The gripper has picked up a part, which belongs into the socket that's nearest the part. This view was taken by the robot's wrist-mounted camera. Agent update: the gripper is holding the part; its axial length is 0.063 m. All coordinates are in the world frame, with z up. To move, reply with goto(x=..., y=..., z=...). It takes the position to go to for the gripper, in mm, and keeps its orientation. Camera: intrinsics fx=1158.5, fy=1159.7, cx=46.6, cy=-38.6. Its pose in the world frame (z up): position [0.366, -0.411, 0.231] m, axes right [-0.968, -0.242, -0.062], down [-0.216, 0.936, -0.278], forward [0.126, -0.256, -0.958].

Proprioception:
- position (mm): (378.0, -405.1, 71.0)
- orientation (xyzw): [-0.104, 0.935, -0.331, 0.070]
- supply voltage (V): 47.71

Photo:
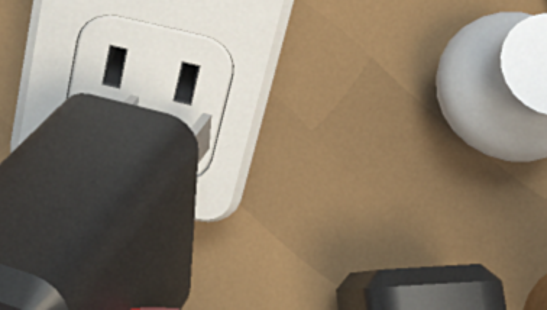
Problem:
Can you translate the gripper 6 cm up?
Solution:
goto(x=378.0, y=-405.1, z=131.0)

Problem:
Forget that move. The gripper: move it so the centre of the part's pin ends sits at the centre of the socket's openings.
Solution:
goto(x=383.7, y=-413.2, z=62.7)
